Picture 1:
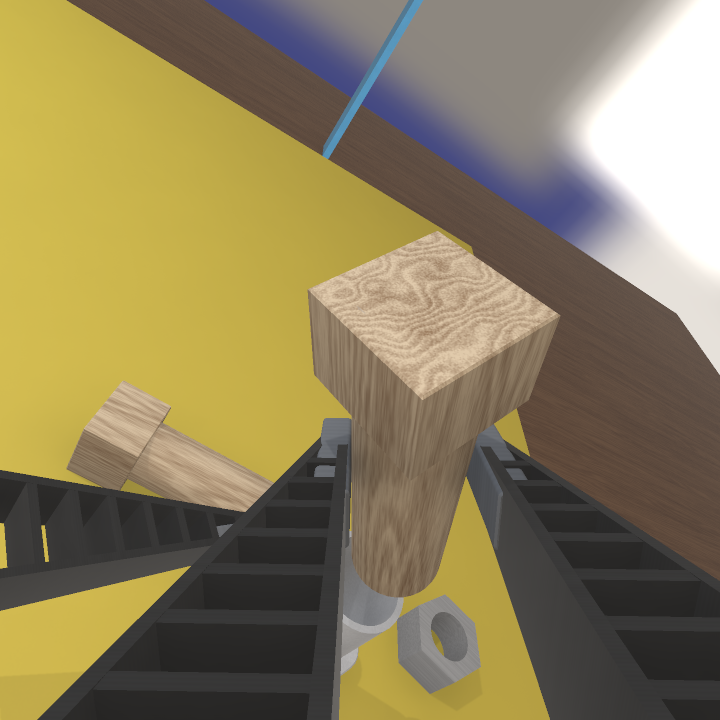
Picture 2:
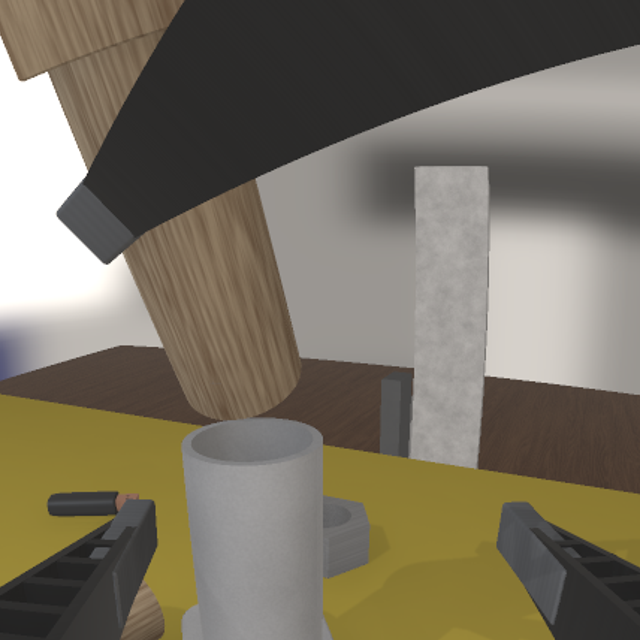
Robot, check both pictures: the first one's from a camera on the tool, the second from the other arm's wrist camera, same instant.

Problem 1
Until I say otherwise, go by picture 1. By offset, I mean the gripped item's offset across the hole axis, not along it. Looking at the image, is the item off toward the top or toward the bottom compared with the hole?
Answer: It's off toward the top of the image.

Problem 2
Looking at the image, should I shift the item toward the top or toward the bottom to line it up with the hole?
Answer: Shift it toward the bottom of the image.

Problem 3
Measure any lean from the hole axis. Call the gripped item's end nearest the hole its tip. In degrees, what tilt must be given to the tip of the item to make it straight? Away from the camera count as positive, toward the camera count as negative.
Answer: -28°

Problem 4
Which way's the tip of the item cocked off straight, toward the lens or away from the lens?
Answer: Away

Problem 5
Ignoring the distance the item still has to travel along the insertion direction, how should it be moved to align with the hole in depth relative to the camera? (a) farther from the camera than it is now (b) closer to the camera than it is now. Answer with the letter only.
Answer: b

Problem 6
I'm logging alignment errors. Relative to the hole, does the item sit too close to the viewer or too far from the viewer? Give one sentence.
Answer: It sits too far from the viewer.

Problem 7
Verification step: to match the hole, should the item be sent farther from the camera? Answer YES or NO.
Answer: NO

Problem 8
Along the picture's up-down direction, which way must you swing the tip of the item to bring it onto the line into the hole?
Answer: Upward

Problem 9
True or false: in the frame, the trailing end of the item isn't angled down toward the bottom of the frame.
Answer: True

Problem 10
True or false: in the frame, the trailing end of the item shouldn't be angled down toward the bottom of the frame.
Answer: False
